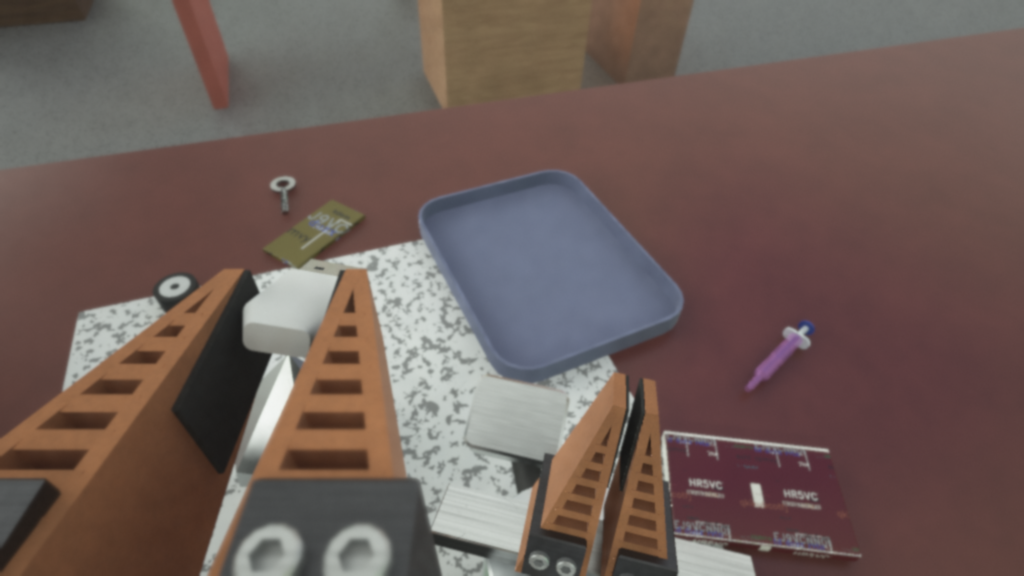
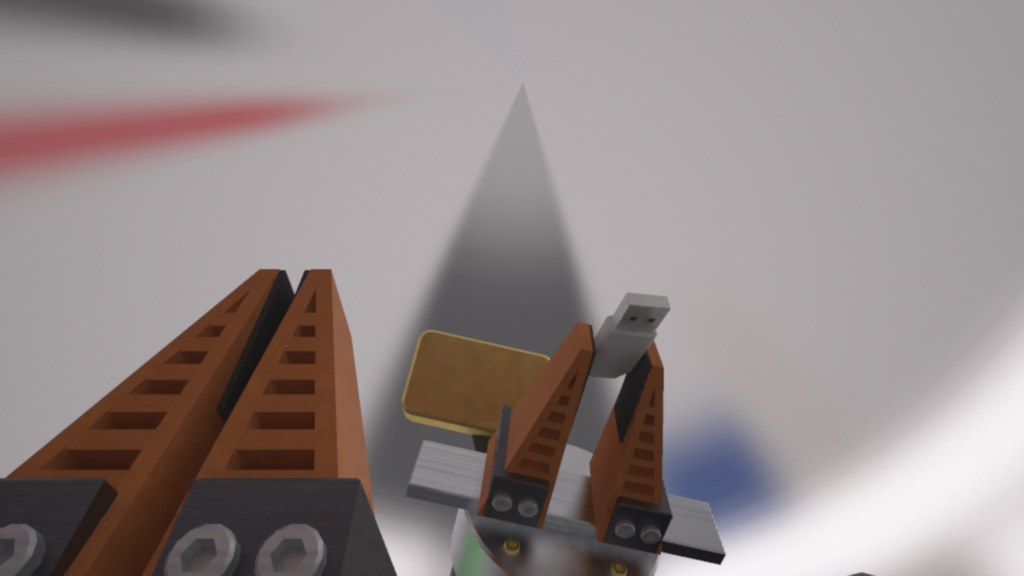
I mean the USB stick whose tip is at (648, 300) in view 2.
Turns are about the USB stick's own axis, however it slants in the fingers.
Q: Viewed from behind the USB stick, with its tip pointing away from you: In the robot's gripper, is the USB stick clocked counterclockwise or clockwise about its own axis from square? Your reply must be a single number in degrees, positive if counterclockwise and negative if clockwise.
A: -11
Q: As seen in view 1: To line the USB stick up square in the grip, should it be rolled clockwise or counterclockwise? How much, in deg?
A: counterclockwise, 11°
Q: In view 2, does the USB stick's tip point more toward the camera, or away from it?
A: toward
